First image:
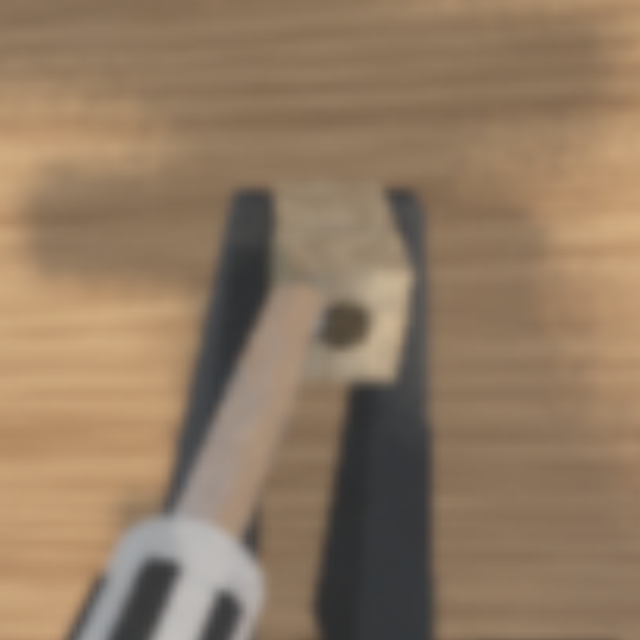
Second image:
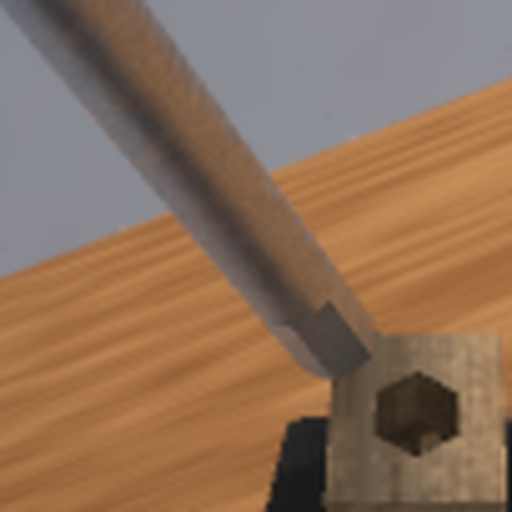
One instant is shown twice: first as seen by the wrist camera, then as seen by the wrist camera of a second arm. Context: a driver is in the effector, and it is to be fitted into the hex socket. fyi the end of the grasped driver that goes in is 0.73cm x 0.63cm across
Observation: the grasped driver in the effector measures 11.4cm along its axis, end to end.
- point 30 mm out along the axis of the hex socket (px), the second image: (418, 193)
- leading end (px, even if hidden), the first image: (299, 304)
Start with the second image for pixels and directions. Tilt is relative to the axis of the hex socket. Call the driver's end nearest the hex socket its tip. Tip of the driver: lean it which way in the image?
Left
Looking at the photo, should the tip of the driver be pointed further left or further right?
It should be pointed further left.
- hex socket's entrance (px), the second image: (417, 413)
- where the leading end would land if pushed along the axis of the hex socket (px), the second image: (341, 363)
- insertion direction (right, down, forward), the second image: [-0.02, 0.68, 0.74]
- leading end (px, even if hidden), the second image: (340, 347)
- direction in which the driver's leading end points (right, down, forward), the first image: [0.29, -0.60, 0.75]
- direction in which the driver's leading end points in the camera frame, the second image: [0.32, 0.63, 0.71]
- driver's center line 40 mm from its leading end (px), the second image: (106, 44)
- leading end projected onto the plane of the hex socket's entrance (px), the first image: (296, 293)
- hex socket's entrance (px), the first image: (344, 326)
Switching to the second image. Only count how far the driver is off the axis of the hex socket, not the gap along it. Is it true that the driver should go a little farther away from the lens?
No
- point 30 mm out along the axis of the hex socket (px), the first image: (387, 472)
